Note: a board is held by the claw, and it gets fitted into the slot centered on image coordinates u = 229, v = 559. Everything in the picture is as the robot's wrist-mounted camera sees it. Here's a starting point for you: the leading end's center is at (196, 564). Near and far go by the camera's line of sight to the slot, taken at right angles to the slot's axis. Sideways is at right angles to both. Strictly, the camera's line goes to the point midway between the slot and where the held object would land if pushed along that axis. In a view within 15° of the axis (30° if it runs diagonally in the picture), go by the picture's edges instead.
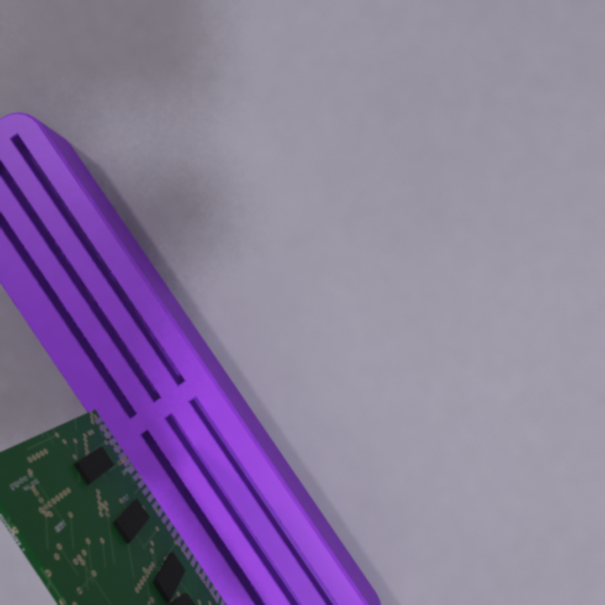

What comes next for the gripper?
Shift the board 0.8 cm to the right and 1.0 cm away from the viewer. Then guide it straight in.
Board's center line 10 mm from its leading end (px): (186, 586)
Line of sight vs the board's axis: 28°
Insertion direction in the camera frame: [0.02, 0.02, 1.00]
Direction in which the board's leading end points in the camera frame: [0.02, 0.02, 1.00]
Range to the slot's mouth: 17.4 cm
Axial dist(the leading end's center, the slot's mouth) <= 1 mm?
No
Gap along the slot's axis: 2.9 cm
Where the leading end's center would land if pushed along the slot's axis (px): (218, 517)
